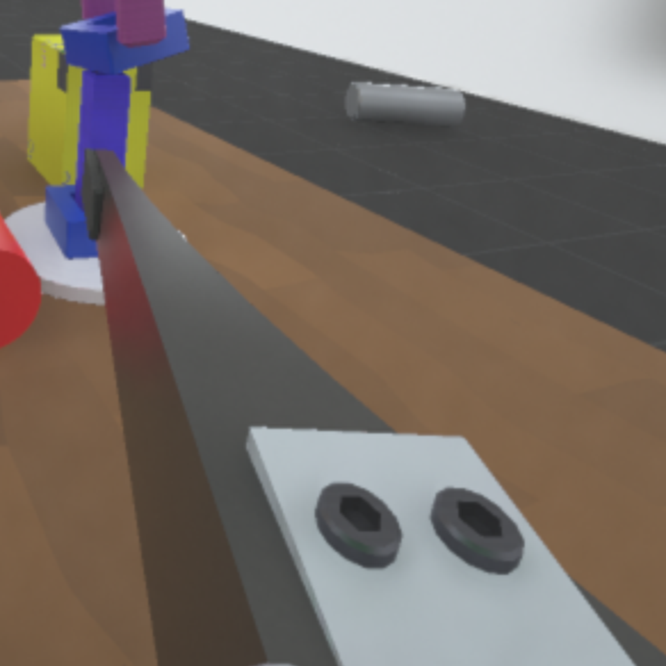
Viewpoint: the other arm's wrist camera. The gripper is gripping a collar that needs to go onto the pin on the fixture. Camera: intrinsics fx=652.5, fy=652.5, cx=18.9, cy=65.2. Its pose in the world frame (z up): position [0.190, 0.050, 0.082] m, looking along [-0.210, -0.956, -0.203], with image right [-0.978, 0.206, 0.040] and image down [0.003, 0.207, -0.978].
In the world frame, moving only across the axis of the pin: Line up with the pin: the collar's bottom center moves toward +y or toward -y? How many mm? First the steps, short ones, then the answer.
Move to the right ≈ -6.1 mm, along [-0.93, 0.36, 0.00]
Move further from the camera ≈ -2.1 mm, along [-0.36, -0.93, 0.00]
y: -6.1 × 0.36 + -2.1 × -0.93 = -0.2 mm
So: -y, 0.2 mm
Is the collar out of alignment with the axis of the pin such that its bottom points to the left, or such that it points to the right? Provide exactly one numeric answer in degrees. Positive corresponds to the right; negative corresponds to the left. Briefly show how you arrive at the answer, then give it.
Bottom at x=126, y=57
10 mm back along its center line: x=121, y=28
If it were straight, that would be at x=128, y=28
The difference has a component of 7.3 px to the left
At about 3.03 px/mm, that's 7.3 / 3.03 = 2.4 mm
Its upper end leans asin(2.4 / 10) = 14° that way, so its bottom points to the right
So: +14
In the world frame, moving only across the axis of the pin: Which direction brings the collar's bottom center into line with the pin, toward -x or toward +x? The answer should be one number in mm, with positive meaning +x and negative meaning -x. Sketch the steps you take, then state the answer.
Move to the right ≈ -6.1 mm, along [-0.93, 0.36, 0.00]
Move further from the camera ≈ -2.1 mm, along [-0.36, -0.93, 0.00]
x: -6.1 × -0.93 + -2.1 × -0.36 = 6.4 mm
So: +6.4
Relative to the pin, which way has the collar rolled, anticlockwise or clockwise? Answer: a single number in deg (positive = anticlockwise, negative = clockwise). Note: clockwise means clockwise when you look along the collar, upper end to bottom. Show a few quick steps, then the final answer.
Across its bottom, its midline runs from x=87, y=69 to x=162, y=45
Matched to the pin, that would run from x=83, y=68 to x=167, y=46
So it's rolled about 13° anticlockwise
So: +13
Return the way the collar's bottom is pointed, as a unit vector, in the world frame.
[-0.24, 0.04, -0.97]
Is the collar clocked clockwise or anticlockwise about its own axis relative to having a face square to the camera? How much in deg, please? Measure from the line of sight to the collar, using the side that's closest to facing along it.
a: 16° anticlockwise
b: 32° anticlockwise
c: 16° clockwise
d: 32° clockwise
b
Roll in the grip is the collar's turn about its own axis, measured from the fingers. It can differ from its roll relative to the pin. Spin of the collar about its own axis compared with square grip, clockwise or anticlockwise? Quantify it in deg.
anticlockwise, 16°
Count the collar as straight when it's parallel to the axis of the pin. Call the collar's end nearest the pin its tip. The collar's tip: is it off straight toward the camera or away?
Away, by 3°.
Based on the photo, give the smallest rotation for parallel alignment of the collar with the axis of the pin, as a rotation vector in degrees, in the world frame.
[-2, -14, 0]
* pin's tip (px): x=106, y=71
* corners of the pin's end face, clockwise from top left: x=86, y=68, x=116, y=68, x=127, y=74, x=96, y=75
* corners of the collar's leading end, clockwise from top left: x=65, y=64, x=137, y=42, x=191, y=49, x=112, y=75
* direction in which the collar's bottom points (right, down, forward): [0.20, 0.96, 0.21]
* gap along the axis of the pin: 4.9 mm
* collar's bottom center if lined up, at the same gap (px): x=107, y=57
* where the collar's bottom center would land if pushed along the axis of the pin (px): x=125, y=71
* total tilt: 14°
